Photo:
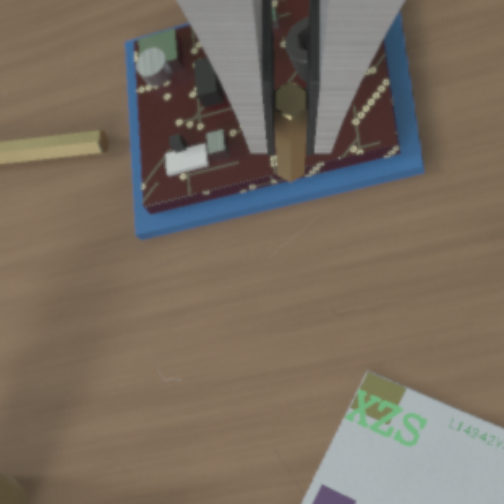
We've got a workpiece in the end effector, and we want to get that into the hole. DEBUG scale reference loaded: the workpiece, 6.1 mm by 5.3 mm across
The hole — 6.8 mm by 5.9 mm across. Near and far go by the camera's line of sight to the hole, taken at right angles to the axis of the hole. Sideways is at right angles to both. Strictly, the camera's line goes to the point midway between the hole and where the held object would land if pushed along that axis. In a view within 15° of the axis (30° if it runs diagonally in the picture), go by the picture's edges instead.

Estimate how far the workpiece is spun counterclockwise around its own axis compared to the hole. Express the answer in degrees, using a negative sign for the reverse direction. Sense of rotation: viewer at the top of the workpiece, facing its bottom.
-7.7

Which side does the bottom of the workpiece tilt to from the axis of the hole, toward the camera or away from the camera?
away

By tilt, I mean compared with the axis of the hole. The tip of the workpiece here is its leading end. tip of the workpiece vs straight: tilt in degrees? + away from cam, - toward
+19.6°

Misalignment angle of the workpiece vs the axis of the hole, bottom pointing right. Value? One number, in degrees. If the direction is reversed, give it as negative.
-9.5

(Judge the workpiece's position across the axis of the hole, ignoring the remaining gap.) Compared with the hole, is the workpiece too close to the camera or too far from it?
Too close

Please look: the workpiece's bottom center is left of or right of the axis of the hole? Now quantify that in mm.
15.5 mm left

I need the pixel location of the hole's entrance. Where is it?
(310, 38)

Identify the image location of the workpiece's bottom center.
(290, 167)

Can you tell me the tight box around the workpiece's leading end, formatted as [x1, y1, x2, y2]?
[277, 153, 304, 182]

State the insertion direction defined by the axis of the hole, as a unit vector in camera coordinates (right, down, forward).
[0.29, 0.23, 0.93]

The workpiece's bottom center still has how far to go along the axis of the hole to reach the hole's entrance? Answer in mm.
12.0 mm

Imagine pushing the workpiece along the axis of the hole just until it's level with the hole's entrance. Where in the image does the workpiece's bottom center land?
(307, 195)
